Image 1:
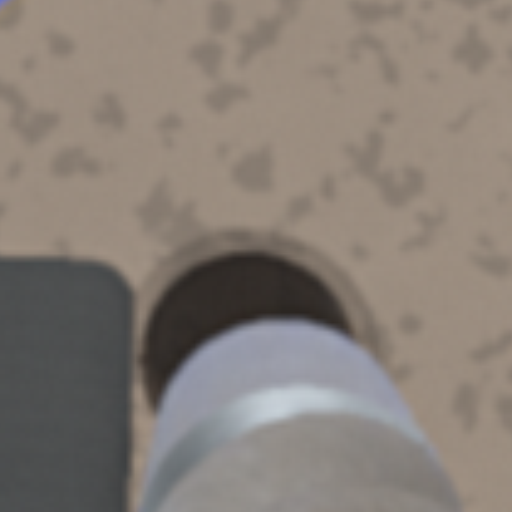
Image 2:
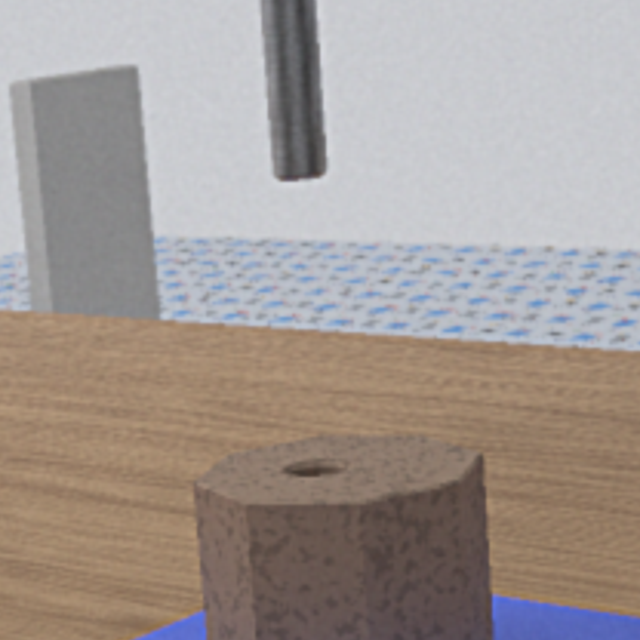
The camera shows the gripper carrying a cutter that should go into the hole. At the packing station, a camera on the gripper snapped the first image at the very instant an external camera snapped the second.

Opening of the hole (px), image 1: (248, 361)
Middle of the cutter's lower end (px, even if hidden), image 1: (281, 447)
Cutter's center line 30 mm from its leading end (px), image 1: (291, 503)
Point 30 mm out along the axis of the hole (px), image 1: (251, 390)
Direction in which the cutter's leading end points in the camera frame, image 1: [-0.01, -0.08, 1.00]
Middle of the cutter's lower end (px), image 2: (300, 178)
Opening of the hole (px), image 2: (317, 467)
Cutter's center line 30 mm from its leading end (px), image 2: (290, 37)
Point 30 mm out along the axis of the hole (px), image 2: (307, 334)
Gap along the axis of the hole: 63.9 mm
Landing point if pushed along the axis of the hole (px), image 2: (321, 466)
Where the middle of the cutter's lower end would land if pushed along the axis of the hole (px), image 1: (268, 372)
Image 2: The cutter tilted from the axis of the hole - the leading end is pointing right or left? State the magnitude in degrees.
0 degrees
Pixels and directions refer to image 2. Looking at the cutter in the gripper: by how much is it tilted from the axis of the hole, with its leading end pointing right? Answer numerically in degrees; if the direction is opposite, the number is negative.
0
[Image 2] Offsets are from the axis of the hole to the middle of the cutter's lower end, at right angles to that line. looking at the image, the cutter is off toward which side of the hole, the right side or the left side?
the right side
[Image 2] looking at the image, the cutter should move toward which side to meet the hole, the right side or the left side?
the left side
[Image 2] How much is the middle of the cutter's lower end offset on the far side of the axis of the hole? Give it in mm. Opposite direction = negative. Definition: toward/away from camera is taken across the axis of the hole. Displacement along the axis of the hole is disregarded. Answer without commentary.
1.1
